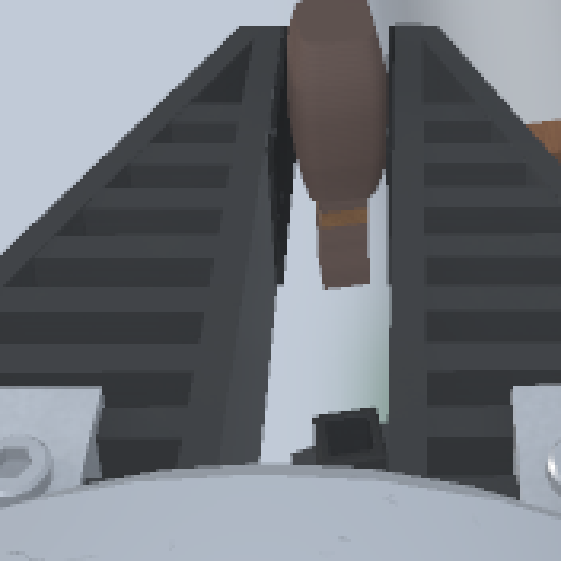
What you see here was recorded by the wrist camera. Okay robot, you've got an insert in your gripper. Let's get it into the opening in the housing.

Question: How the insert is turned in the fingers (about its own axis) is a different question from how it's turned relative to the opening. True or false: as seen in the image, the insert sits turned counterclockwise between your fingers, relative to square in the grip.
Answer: True
